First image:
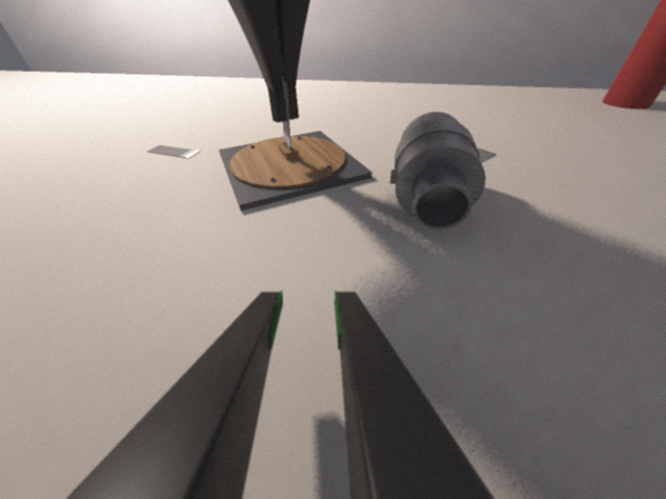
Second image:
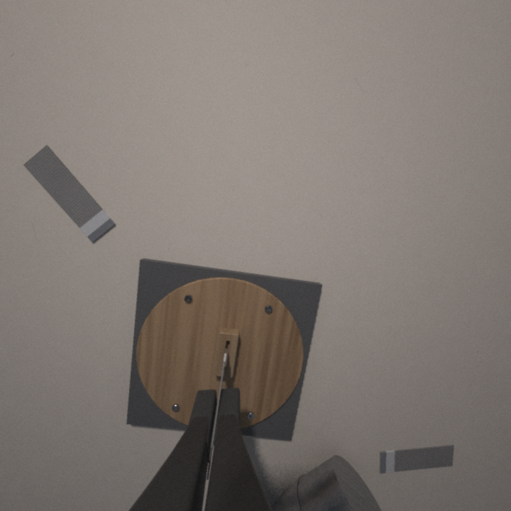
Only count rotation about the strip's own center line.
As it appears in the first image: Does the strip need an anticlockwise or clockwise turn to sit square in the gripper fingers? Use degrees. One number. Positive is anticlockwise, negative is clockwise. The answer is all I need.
10
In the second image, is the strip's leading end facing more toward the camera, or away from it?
away
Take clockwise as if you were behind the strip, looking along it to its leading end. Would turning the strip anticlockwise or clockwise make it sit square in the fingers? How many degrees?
10° anticlockwise
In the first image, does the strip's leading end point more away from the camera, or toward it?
away
